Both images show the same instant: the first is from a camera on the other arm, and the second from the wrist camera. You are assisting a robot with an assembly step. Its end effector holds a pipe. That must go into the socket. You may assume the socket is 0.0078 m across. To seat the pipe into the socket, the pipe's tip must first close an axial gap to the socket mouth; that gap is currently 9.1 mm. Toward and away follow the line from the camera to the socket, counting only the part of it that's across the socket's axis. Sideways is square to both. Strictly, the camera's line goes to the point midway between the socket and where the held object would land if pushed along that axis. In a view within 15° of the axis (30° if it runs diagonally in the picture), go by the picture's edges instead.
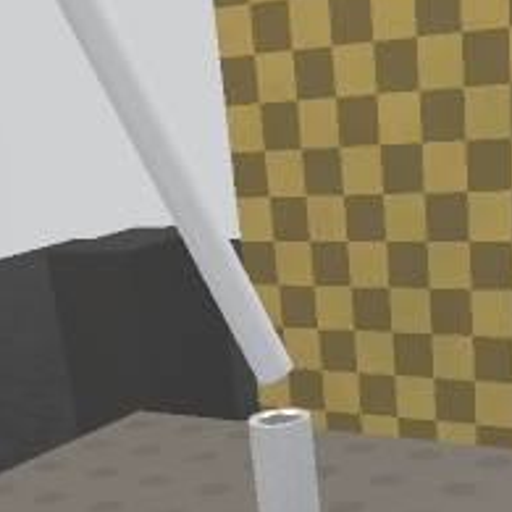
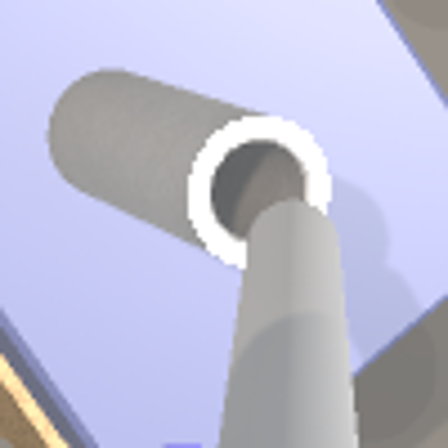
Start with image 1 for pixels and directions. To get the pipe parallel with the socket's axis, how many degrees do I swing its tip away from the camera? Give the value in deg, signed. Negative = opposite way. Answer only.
-6

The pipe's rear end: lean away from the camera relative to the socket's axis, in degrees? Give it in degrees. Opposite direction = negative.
-6

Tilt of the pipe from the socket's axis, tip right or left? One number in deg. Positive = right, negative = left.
20

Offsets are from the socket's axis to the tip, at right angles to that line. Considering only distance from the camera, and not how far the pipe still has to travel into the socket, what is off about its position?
It is too close to the camera

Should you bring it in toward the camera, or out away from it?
Out away from it
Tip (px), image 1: (275, 373)
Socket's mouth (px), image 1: (279, 417)
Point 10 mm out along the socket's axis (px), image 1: (273, 365)
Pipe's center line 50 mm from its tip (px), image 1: (138, 109)
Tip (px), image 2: (293, 246)
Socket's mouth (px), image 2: (259, 191)
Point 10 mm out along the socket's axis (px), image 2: (306, 210)
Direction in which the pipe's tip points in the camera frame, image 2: [-0.01, 0.06, 1.00]
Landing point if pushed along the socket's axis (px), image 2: (251, 228)
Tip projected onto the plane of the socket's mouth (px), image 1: (281, 422)

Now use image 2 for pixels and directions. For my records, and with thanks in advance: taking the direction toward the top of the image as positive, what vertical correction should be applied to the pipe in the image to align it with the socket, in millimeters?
+2.8 mm

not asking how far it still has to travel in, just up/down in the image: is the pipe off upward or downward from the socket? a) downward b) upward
a
